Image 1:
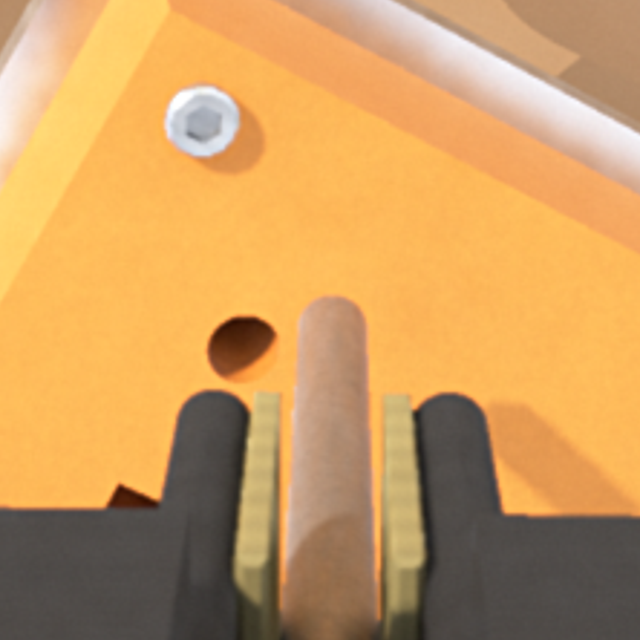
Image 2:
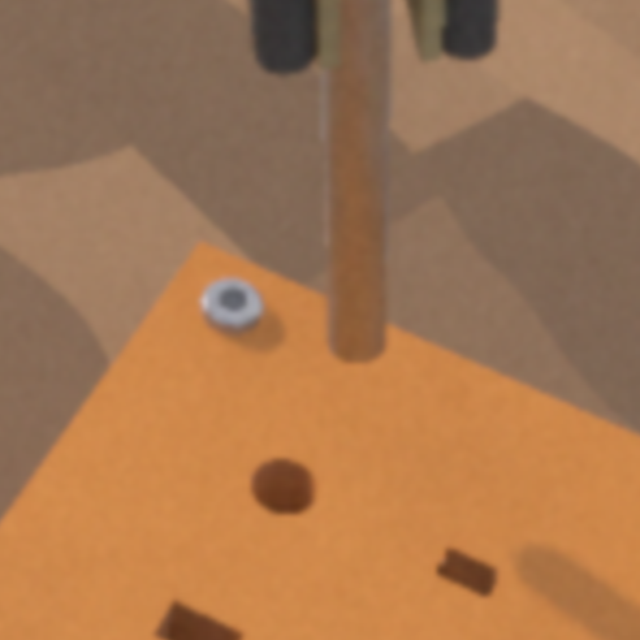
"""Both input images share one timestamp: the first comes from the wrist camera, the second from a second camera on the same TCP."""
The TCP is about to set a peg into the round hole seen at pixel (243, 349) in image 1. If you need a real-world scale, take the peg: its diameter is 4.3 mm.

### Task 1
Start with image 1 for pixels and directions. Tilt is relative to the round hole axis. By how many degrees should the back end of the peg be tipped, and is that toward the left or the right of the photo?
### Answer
8°, toward the right.
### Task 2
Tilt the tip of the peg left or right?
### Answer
Left
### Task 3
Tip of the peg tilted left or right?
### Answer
Right
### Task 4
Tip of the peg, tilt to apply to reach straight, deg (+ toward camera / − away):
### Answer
6°
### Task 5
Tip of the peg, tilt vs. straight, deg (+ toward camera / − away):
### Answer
-6°
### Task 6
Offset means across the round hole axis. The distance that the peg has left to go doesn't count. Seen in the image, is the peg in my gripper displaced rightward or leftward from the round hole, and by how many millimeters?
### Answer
Rightward, 6.0 mm
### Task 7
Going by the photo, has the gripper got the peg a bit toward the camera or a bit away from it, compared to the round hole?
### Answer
A bit toward the camera, 4.4 mm.
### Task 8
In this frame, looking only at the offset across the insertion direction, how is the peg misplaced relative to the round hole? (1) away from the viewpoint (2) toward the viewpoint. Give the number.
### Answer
2
